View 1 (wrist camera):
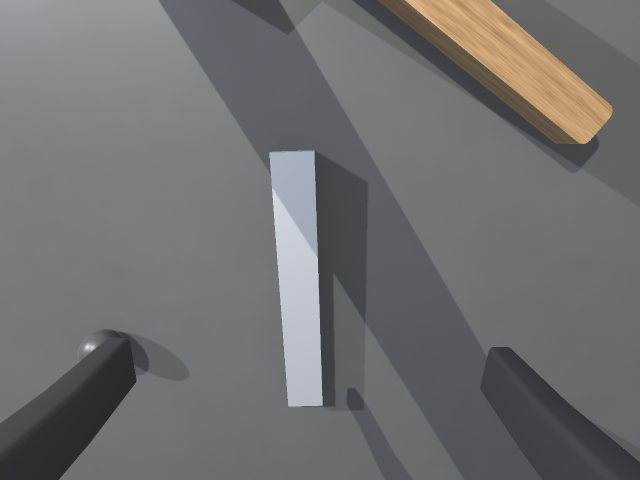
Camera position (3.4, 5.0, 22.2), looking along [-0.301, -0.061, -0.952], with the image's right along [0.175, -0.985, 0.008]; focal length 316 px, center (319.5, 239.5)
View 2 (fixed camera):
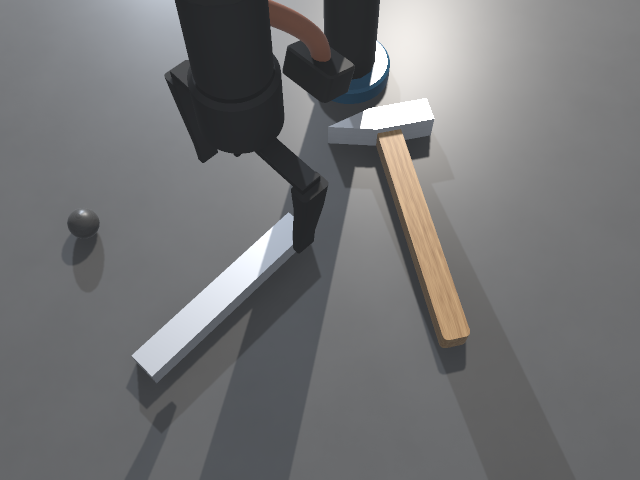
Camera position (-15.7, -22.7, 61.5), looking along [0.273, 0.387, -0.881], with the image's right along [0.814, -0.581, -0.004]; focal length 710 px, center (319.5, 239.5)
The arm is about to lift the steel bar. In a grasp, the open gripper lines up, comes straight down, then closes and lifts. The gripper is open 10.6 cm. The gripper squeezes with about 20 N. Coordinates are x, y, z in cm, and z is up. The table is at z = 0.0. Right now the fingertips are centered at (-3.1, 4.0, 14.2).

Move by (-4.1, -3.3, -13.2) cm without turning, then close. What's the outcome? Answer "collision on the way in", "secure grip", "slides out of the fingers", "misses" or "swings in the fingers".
secure grip

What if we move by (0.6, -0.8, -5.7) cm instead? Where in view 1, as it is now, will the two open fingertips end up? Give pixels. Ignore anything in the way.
(217, 270) and (442, 276)

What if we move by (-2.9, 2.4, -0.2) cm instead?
(64, 418) and (385, 424)

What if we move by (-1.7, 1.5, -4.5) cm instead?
(156, 320) and (391, 326)
